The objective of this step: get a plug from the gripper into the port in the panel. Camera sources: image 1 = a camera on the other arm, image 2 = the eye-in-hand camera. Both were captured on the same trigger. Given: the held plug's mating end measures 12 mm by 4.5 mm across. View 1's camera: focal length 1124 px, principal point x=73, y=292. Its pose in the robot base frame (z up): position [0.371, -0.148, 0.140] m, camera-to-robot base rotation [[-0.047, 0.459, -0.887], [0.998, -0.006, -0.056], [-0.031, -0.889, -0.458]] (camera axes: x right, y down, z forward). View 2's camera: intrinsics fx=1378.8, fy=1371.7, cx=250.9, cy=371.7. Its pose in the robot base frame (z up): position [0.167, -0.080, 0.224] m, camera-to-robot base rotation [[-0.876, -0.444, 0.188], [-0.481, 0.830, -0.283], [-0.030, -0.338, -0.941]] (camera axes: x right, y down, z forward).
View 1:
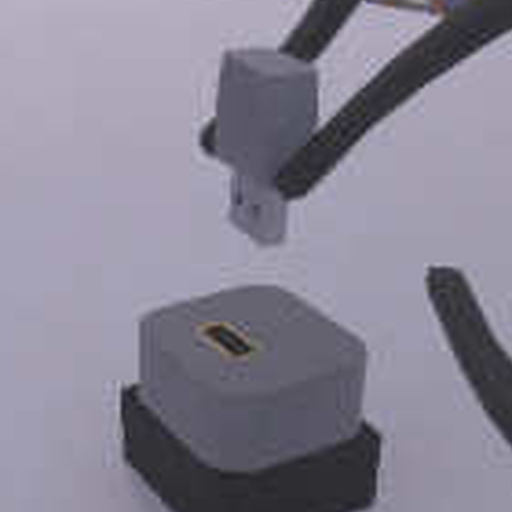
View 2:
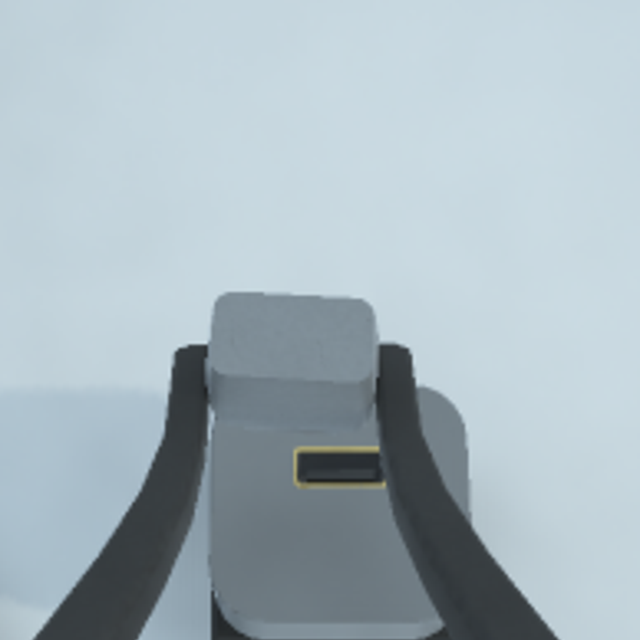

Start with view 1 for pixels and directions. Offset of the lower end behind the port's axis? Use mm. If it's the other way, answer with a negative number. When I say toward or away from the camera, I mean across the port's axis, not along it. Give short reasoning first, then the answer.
View 1: lower end at x=256, y=233, port at x=228, y=340
View 2: lower end at x=292, y=416, port at x=341, y=467
Let g be the gap along the axis, d the offset away from view 1's camera, and s the offset to the right in view 1
s ≈ 4.2 mm
In view 1 it looks 18.7 mm out along the axis: 0.87 g + 0.49 d - 0.01 s = 18.7
In view 2 it looks -6.7 mm across the axis (right is positive): 0.89 d - 0.46 s = -6.7
Solving: g = 24.6 mm, d = -5.4 mm
So: -5.4
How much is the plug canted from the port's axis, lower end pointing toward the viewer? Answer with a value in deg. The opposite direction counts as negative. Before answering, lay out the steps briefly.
Lower end at x=256, y=233
30 mm back along its center line: x=269, y=62
If it were straight, that would be at x=264, y=63
The difference has a component of 1.0 px away from the viewer
At about 1.72 px/mm, that's 1.0 / 1.72 = 0.6 mm
Its tail end leans asin(0.6 / 30) = 1° that way, so its lower end points toward the viewer
So: 1
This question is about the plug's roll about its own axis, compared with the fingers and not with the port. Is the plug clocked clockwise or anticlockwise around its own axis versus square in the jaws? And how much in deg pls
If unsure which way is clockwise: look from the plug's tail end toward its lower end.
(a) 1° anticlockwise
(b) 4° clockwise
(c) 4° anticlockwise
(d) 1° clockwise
b
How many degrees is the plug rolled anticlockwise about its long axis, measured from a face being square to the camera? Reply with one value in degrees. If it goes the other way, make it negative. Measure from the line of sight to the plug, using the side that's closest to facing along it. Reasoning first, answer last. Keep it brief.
Across its lower end, its midline runs from x=244, y=235 to x=267, y=231
Square to the camera, that would run from x=243, y=232 to x=269, y=234
So it's rolled about 32° anticlockwise
So: 32
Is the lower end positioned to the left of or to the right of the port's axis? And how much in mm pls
right, 4.2 mm
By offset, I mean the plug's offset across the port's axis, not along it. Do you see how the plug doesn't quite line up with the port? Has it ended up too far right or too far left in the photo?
It's ended up too far right.
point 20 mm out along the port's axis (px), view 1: x=232, y=243
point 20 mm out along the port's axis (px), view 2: x=346, y=424
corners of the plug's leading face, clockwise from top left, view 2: x=246, y=396, x=341, y=402, x=339, y=436, x=243, y=430
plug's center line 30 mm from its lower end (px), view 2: x=292, y=337
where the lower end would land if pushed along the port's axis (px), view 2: x=293, y=469
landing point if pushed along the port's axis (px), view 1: x=250, y=355
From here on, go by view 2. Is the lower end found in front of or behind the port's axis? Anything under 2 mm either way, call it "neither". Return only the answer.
neither
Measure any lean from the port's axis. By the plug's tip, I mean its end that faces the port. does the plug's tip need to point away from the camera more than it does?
no
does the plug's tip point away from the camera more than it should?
yes
